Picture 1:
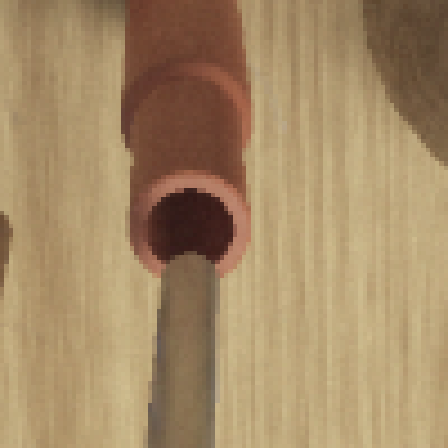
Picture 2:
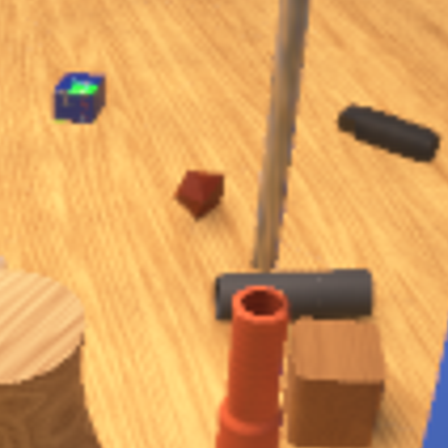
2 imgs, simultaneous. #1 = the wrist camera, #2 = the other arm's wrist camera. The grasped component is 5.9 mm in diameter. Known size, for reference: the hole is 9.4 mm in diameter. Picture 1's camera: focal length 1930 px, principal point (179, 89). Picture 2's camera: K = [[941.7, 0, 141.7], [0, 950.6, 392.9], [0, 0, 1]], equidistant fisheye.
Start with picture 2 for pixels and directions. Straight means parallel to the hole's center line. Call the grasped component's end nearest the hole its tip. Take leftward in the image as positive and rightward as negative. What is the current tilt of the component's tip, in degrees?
1.9°

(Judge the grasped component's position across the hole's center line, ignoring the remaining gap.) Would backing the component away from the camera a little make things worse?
Yes
